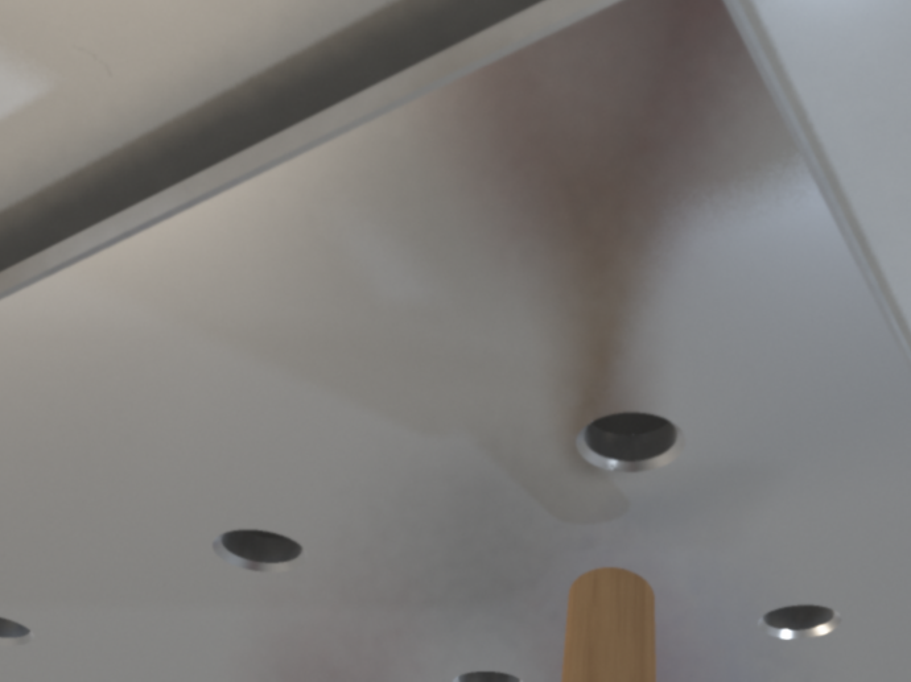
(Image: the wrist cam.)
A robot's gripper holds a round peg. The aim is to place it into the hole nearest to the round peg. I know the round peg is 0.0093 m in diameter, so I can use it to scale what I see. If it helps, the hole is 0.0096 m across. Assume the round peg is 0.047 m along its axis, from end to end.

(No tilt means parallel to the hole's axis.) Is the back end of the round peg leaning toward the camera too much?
Yes
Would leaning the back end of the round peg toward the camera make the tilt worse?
Yes
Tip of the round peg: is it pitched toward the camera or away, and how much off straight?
Away, 16.8°
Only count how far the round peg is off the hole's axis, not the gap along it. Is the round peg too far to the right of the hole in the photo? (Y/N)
N
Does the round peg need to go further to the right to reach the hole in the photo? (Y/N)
Y
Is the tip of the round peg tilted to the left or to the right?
The tip is tilted to the right.
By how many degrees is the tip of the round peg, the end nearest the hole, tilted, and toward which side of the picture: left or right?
2.0° to the right
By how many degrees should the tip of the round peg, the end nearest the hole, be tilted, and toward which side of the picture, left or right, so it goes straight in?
2.0° to the left
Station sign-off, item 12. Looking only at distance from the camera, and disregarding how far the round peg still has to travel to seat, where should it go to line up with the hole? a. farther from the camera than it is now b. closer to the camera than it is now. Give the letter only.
b
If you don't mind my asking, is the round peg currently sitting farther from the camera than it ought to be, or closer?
farther
